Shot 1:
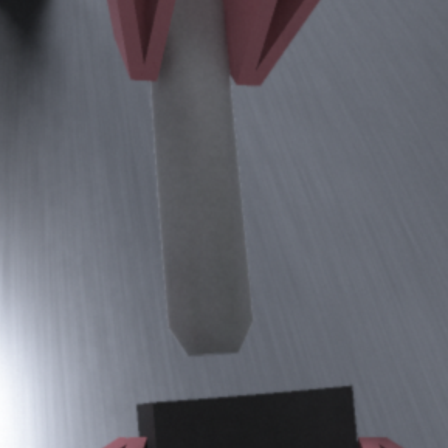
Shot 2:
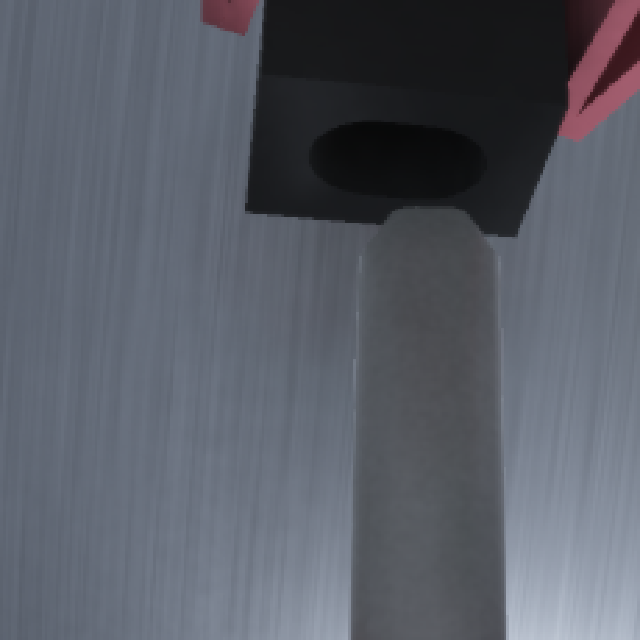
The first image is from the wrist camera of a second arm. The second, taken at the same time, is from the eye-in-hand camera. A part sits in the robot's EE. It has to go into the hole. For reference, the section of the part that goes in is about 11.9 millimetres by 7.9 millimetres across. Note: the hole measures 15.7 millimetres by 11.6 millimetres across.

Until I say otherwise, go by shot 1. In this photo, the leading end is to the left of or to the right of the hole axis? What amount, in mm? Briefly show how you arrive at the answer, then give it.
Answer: Leading end at x=213, y=354, hole at x=237, y=396
Gap along the axis ≈ 5.9 mm
Pushed straight in, it lands at x=217, y=397
Its miss has a component of 20.1 px to the left
Scale that way ≈ 7.39 px/mm
Offset = 20.1 / 7.39 = 2.7 mm
So: Left, 2.7 mm
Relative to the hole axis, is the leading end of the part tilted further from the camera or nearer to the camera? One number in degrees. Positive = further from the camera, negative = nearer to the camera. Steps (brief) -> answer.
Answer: Leading end at x=213, y=354
30 mm back along its center line: x=195, y=142
If it were straight, that would be at x=197, y=141
The difference has a component of 0.4 px further from the camera
At about 2.12 px/mm, that's 0.4 / 2.12 = 0.2 mm
Its tail end leans asin(0.2 / 30) = 0° that way
So: 0
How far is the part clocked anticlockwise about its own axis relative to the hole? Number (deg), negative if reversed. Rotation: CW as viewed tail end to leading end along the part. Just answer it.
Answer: 8
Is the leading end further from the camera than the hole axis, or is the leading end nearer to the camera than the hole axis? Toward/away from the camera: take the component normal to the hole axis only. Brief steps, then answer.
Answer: Shot 1: leading end at x=213, y=354, hole at x=237, y=396
Shot 2: leading end at x=429, y=221, hole at x=397, y=161
Let g be the gap along the axis, d the offset away from shot 1's camera, and s the offset to the right in shot 1
s ≈ -2.7 mm
In shot 1 it looks 5.9 mm out along the axis: 1.0 g - 0.01 d = 5.9
In shot 2 it looks 5.0 mm out along the axis: 0.83 g + 0.53 d - 0.18 s = 5.0
Solving: g = 5.9 mm, d = -0.7 mm
So: Nearer
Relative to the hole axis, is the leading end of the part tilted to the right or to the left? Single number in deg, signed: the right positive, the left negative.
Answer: 0
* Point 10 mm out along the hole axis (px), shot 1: x=231, y=323
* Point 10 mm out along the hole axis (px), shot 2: x=395, y=261
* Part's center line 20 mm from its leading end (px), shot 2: x=428, y=437
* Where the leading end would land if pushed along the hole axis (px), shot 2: x=430, y=163
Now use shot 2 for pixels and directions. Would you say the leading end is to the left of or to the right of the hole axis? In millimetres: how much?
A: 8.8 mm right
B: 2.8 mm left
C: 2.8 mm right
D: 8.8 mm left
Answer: C
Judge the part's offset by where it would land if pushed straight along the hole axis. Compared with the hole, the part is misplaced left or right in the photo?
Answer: Right
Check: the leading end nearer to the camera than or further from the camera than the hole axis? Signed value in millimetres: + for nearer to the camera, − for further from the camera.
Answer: -0.1
